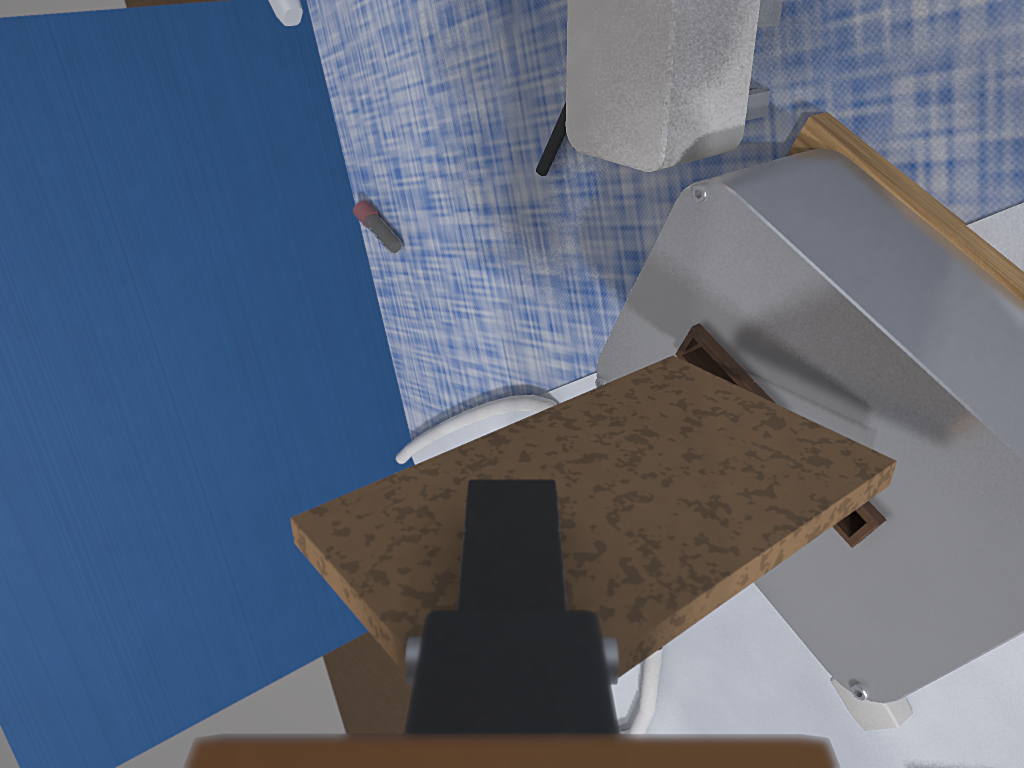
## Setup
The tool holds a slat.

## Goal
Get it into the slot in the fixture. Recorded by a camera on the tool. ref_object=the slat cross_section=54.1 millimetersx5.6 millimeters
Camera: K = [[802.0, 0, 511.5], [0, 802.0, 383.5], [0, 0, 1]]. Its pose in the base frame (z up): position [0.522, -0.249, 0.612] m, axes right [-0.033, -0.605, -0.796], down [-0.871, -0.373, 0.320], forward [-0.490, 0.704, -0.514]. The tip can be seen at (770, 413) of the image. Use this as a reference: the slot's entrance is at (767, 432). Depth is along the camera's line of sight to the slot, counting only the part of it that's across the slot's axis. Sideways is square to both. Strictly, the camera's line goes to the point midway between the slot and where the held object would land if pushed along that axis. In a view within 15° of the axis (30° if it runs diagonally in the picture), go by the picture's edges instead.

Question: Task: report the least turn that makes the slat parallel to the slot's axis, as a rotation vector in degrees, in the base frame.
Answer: [-1, -2, 0]
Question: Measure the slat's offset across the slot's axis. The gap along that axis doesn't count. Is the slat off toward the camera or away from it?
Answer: toward
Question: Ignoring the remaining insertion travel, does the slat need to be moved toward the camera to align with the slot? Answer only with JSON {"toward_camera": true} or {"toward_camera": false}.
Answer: {"toward_camera": false}
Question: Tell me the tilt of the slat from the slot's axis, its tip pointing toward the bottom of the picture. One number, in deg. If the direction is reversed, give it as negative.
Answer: 0
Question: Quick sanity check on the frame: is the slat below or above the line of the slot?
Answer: Above
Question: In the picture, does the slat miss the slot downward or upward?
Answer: It misses upward in the picture.
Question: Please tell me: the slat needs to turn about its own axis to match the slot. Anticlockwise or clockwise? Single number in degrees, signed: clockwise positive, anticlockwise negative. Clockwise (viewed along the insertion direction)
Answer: 25
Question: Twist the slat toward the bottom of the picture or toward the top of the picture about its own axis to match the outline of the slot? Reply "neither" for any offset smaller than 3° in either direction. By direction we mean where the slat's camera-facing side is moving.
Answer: down
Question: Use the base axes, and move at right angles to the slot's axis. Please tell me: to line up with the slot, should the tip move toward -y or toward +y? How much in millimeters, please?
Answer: +y, 5 mm
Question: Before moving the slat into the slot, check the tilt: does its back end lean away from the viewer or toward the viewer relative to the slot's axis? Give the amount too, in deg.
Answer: toward, 2°
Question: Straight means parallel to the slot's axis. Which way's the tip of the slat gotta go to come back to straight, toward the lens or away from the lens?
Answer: Toward
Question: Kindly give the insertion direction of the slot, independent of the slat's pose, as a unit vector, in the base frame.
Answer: [0.00, 0.00, -1.00]
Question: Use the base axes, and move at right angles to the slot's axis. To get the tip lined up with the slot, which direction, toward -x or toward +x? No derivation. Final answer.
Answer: -x
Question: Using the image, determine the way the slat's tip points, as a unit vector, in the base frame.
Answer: [-0.03, 0.02, -1.00]
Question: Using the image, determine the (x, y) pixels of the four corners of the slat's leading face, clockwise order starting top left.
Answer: (673, 355), (897, 460), (890, 484), (671, 376)
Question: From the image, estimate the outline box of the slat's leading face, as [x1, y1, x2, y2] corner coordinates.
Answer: [671, 355, 897, 484]
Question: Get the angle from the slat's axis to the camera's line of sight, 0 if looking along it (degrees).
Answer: 42°
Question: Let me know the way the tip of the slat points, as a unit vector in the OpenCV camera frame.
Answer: [0.78, -0.30, 0.54]
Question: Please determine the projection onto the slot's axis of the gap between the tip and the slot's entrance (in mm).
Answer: 7 mm
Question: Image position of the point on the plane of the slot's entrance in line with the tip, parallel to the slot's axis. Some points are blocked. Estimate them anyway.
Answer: (792, 401)
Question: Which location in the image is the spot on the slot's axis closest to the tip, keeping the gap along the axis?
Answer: (745, 444)
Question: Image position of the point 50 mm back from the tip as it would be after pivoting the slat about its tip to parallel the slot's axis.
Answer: (592, 509)
